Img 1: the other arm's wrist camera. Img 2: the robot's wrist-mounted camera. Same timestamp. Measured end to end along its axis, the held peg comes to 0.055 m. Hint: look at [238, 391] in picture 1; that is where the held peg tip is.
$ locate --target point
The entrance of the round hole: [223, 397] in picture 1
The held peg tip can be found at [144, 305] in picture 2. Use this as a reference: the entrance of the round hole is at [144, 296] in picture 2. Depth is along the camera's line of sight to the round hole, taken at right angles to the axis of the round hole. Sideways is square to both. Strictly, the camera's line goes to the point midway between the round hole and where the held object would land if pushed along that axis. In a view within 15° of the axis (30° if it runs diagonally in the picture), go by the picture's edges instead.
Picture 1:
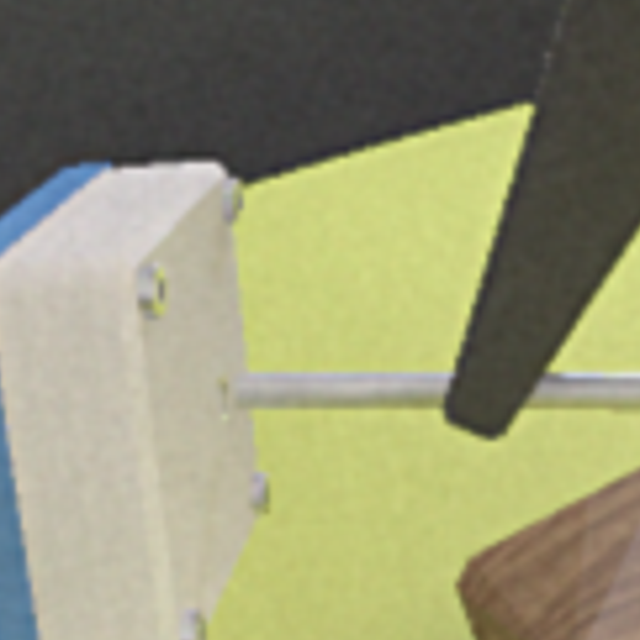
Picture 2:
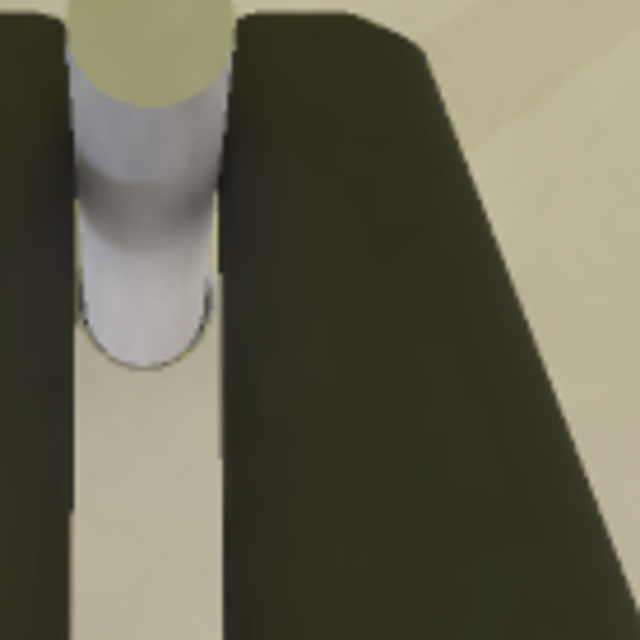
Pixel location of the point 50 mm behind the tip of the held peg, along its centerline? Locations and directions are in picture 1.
[617, 392]
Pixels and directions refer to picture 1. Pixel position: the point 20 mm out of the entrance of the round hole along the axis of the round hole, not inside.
[373, 389]
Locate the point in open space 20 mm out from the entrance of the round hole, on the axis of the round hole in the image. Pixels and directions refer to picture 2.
[144, 237]
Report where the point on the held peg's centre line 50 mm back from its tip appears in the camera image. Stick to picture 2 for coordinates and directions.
[149, 60]
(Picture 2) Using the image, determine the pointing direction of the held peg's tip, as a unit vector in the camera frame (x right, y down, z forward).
[0.00, 0.33, 0.94]
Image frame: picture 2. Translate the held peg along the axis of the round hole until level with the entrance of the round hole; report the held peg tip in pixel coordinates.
[144, 311]
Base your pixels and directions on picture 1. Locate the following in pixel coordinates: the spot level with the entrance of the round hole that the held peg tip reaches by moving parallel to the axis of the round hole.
[223, 392]
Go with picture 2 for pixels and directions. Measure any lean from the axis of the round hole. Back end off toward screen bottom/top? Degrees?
Toward screen top, 2.2°
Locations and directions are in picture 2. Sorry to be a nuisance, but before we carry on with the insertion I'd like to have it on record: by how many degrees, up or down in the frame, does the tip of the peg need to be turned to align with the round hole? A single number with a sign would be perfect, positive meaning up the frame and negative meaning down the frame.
+2.2°
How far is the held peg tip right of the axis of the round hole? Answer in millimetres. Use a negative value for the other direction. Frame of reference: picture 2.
0
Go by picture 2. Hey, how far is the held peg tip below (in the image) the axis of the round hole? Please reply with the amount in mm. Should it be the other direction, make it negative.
1
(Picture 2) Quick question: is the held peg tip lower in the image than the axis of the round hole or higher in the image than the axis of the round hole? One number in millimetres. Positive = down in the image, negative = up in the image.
1
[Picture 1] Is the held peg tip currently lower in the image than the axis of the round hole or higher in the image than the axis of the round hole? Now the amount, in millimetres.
higher, 1 mm
